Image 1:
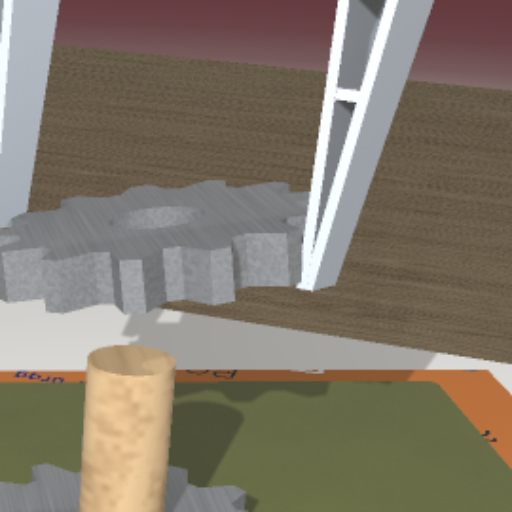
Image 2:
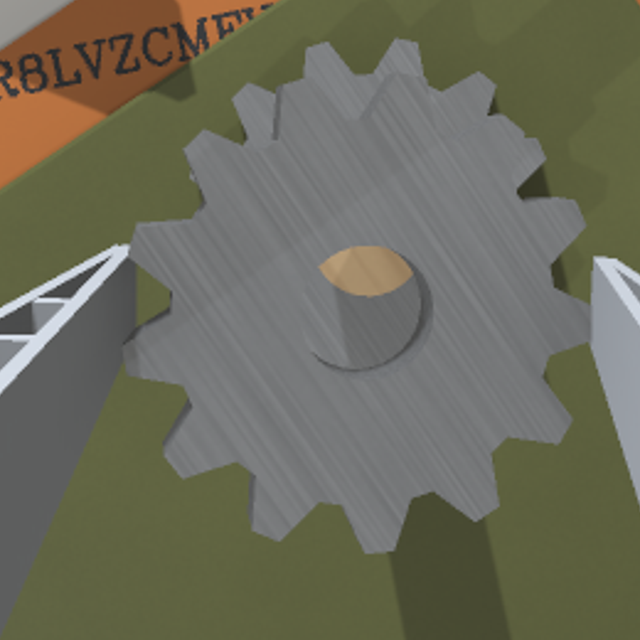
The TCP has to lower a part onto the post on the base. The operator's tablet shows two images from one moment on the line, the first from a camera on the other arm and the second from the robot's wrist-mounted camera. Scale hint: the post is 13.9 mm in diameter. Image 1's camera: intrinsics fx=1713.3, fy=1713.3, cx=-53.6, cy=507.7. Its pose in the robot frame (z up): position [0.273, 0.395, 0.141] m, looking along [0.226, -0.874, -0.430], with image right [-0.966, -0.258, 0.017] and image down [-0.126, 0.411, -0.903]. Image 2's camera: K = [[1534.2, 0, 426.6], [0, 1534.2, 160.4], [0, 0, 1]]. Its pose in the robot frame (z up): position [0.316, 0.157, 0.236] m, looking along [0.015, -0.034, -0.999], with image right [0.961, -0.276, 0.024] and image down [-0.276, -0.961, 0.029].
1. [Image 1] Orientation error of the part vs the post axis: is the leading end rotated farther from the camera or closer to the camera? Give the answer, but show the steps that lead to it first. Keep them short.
Leading end at [160, 267]
10 mm back along its center line: [155, 203]
If it were straight, that would be at [165, 204]
The difference has a component of 1.0 px farther from the camera
At about 1.72 px/mm, that's 1.0 / 1.72 = 0.6 mm
Its tail end leans asin(0.6 / 10) = 3° that way, so its leading end points closer to the camera
Answer: Closer

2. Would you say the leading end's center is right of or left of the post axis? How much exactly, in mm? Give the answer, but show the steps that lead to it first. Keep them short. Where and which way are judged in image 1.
Leading end at [160, 267], post at [131, 360]
Gap along the axis ≈ 13.7 mm
Pushed straight on, it lands at [154, 349]
Its miss has a component of 22.2 px right
Scale that way ≈ 6.34 px/mm
Offset = 22.2 / 6.34 = 3.5 mm
Answer: Right, 3.5 mm

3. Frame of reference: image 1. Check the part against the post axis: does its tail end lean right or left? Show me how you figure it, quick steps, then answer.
Leading end at [160, 267]
10 mm back along its center line: [155, 203]
If it were straight, that would be at [165, 204]
The difference has a component of 9.9 px left
At about 6.53 px/mm, that's 9.9 / 6.53 = 1.5 mm
Its tail end leans asin(1.5 / 10) = 9° that way, so its leading end points right
Answer: Left

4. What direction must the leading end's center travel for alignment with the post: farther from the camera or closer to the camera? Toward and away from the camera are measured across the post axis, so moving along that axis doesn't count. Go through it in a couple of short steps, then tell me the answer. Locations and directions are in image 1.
Leading end at [160, 267], post at [131, 360]
Gap along the axis ≈ 13.7 mm
Pushed straight on, it lands at [154, 349]
Its miss has a component of 11.7 px farther from the camera
Scale that way ≈ 2.18 px/mm
Offset = 11.7 / 2.18 = 5.4 mm
Answer: Closer
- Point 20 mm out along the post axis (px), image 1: [139, 236]
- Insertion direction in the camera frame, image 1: [-0.02, 0.90, 0.43]
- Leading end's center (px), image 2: [357, 304]
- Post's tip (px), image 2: [368, 240]
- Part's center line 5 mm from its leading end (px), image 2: [363, 309]
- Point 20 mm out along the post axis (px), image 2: [365, 254]
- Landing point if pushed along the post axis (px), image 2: [359, 291]
